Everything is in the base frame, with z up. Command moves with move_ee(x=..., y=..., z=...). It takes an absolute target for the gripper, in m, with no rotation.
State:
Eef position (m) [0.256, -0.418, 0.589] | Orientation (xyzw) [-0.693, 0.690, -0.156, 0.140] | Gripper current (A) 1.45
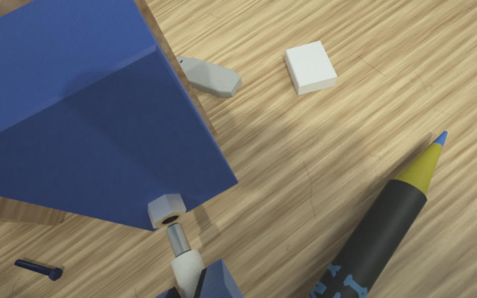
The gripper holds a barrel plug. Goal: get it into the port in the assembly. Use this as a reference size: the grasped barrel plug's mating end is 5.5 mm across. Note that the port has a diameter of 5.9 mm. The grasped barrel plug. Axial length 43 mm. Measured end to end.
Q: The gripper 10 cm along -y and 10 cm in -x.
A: move_ee(x=0.156, y=-0.518, z=0.589)
